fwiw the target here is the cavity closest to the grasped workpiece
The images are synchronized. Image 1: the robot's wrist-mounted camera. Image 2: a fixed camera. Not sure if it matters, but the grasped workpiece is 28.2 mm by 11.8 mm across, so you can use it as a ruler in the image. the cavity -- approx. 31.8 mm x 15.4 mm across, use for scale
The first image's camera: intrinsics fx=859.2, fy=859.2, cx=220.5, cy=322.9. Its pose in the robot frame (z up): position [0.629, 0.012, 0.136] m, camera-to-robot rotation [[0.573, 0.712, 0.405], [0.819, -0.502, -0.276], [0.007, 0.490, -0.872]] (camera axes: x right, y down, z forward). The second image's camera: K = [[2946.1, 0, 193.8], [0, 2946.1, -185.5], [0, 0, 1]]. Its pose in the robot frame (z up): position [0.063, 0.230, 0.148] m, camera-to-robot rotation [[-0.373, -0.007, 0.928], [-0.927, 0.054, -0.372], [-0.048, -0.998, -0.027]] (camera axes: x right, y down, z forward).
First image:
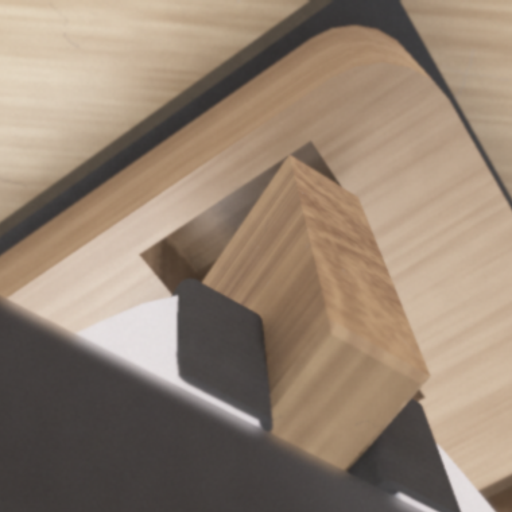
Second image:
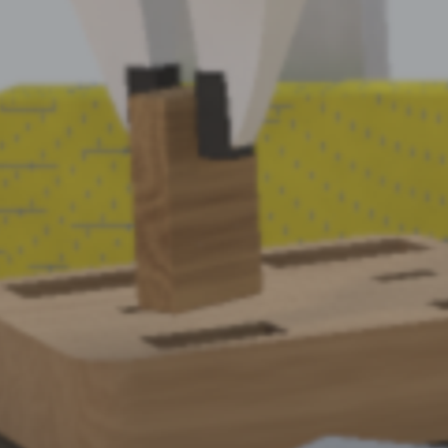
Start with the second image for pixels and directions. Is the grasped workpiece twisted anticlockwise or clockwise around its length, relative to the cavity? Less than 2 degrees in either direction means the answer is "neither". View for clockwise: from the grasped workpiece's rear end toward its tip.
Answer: anticlockwise
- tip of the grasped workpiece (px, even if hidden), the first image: (268, 252)
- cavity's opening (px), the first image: (250, 237)
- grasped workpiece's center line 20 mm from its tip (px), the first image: (276, 318)
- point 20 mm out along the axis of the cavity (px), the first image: (255, 297)
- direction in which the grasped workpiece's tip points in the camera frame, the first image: [-0.01, -0.49, 0.87]
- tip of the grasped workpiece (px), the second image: (201, 302)
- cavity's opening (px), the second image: (213, 335)
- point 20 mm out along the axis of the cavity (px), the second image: (209, 246)
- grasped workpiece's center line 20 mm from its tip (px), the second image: (196, 213)
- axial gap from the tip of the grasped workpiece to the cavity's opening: 0.0076 m
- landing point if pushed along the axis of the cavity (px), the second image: (202, 336)
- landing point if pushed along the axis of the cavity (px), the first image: (265, 231)
